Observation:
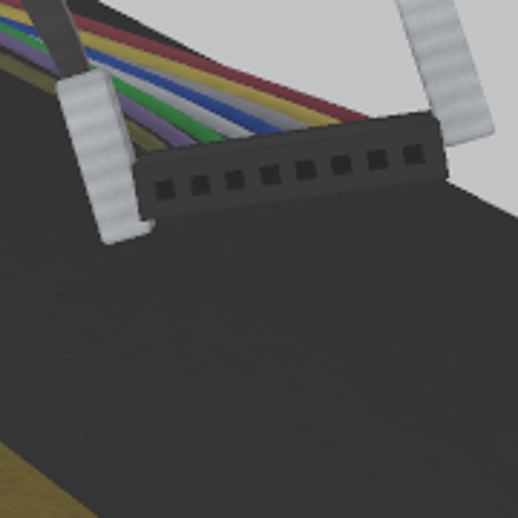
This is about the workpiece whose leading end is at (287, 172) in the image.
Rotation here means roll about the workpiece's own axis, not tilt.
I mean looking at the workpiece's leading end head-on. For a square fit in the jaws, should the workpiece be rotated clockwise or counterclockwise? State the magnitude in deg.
8° counterclockwise
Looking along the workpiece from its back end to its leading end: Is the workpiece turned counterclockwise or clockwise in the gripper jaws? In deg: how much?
8° counterclockwise
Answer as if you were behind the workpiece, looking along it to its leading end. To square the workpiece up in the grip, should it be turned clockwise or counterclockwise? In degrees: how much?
8° clockwise
